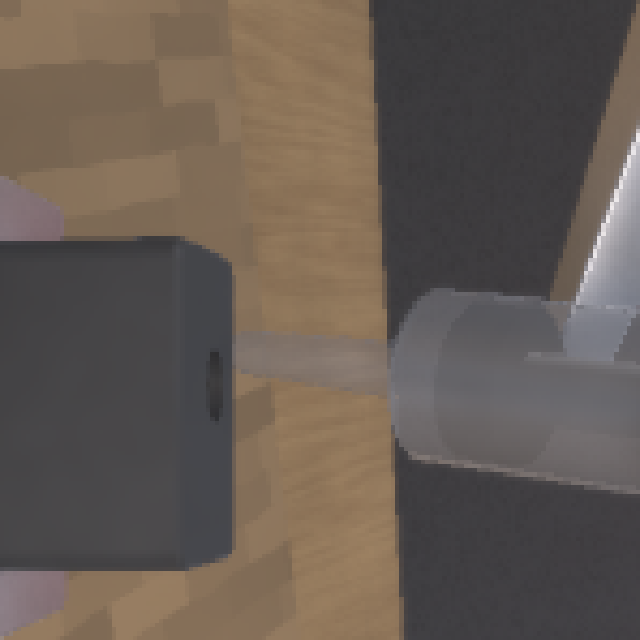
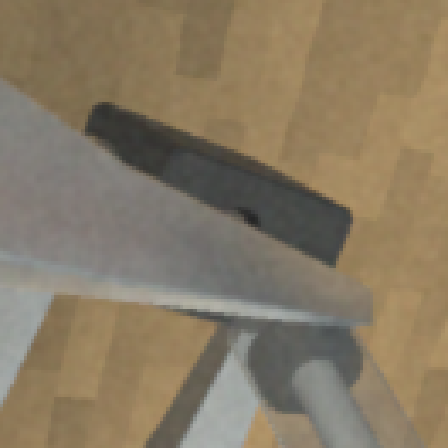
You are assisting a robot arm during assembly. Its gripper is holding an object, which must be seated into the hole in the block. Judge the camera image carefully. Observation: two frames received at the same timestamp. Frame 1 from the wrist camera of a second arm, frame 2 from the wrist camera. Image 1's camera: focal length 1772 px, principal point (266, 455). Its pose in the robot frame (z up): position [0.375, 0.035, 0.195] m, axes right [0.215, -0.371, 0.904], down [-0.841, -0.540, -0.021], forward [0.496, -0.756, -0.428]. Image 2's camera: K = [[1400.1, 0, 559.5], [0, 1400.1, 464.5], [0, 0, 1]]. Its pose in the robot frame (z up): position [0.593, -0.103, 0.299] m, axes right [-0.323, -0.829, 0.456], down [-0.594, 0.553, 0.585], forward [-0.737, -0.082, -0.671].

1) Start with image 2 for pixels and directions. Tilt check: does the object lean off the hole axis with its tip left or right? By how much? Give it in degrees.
4 degrees right
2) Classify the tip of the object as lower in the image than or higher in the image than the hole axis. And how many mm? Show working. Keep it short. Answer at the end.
Tip at (228, 222), hole at (238, 232)
Gap along the axis ≈ 2.8 mm
Pushed straight in, it lands at (220, 217)
Its miss has a component of 18.2 px toward the top of the picture
Scale that way ≈ 6.36 px/mm
Offset = 18.2 / 6.36 = 2.9 mm
Answer: 2.9 mm higher
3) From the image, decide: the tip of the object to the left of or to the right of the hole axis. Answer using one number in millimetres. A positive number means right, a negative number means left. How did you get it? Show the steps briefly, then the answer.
Tip at (228, 222), hole at (238, 232)
Gap along the axis ≈ 2.8 mm
Pushed straight in, it lands at (220, 217)
Its miss has a component of 16.4 px left
Scale that way ≈ 6.25 px/mm
Offset = 16.4 / 6.25 = 2.6 mm
Answer: -2.6
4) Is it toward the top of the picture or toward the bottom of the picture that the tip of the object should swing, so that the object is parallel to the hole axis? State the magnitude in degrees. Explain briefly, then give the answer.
Tip at (228, 222)
30 mm back along its center line: (304, 359)
If it were straight, that would be at (319, 279)
The difference has a component of 83.4 px toward the bottom of the picture
At about 6.82 px/mm, that's 83.4 / 6.82 = 12.2 mm
Its rear end leans asin(12.2 / 30) = 24° that way, so its tip points toward the top of the picture
Answer: 24 degrees down
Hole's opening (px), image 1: (215, 386)
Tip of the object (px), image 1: (243, 351)
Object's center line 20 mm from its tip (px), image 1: (408, 372)
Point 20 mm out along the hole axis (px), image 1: (406, 383)
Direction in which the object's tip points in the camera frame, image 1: [-0.81, -0.14, 0.56]
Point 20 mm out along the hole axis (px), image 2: (296, 269)
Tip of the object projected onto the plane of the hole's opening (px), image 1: (218, 351)
